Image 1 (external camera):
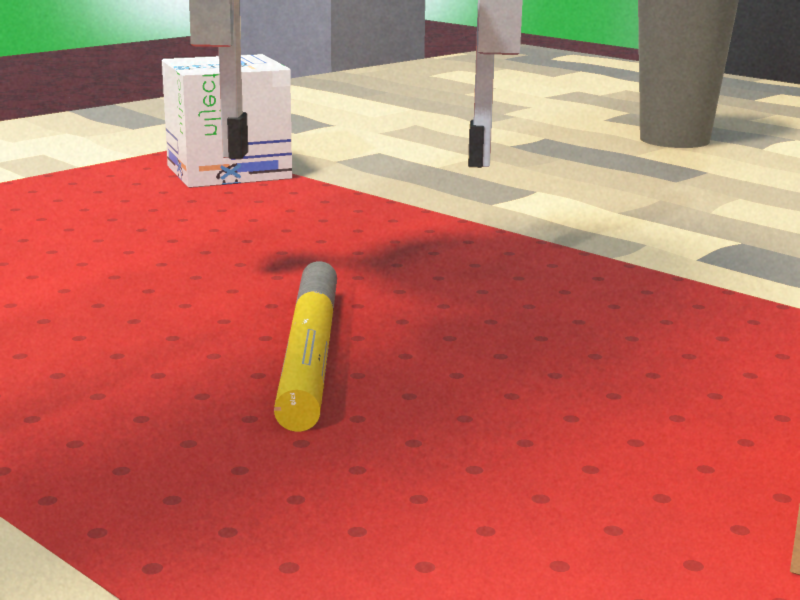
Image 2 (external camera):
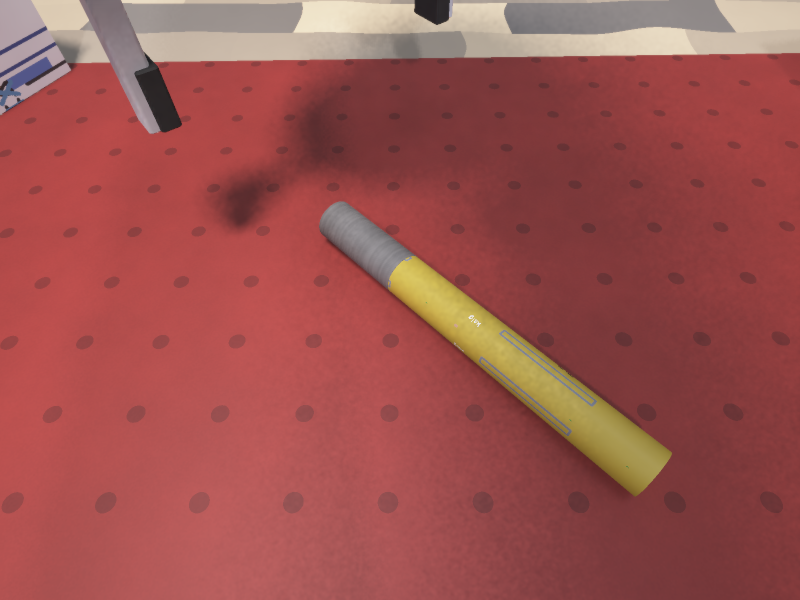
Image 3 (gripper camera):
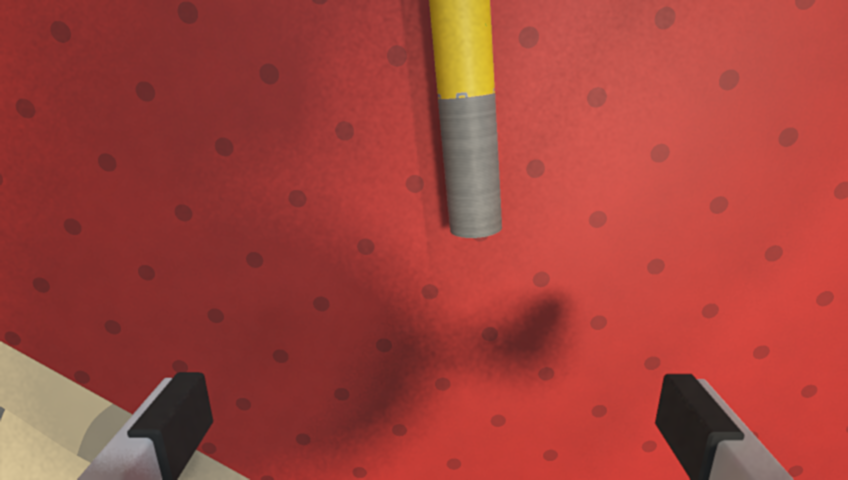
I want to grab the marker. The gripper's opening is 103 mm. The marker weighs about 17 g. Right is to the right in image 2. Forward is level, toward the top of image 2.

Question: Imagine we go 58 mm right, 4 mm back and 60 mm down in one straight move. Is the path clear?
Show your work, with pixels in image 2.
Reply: Path of the gripper's tip: (312, 62) to (461, 197)
Height above the table: 58 mm to -2 mm
After 63 mm, a finger hits the marker at (322, 216).
Answer: No.
